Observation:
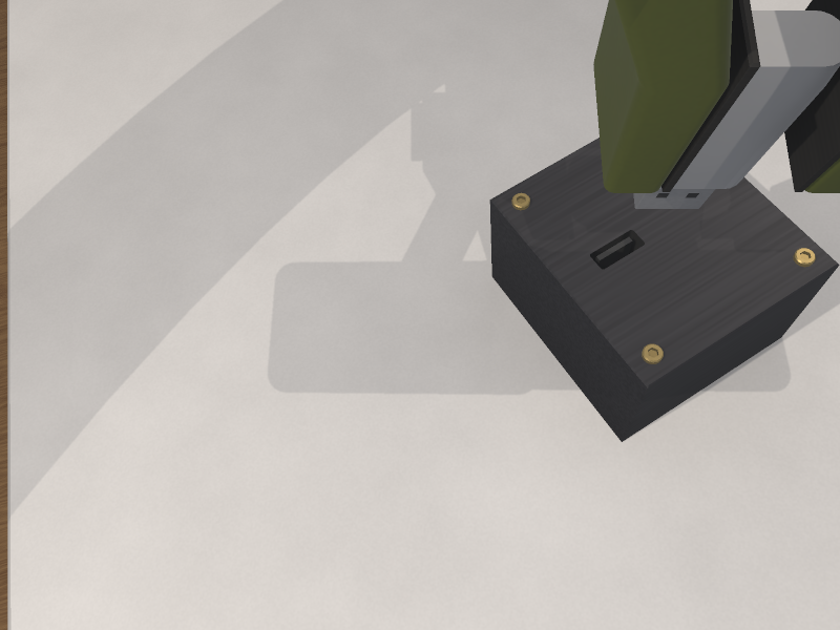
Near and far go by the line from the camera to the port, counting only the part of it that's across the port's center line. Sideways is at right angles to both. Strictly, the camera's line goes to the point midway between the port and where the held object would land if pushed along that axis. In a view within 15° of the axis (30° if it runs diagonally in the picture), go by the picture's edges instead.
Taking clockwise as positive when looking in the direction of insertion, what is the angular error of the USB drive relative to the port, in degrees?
32°

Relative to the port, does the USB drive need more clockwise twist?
No.

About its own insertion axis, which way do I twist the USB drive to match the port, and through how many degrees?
Counterclockwise, through 32 degrees.

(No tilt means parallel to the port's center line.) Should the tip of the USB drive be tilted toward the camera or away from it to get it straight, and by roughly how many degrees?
Toward the camera, 7°

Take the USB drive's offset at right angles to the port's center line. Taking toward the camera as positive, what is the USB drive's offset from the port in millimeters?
8.7 mm

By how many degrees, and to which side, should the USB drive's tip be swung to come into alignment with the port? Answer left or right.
9 degrees, right

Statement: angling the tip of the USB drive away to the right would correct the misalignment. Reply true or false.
true

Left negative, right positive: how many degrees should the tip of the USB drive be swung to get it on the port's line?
9°

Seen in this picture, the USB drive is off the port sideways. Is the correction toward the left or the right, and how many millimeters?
Toward the left, 6.4 mm

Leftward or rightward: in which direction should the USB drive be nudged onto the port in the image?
Leftward

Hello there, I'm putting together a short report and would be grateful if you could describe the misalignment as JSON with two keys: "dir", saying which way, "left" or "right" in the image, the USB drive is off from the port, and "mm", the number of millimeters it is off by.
{"dir": "right", "mm": 6.4}
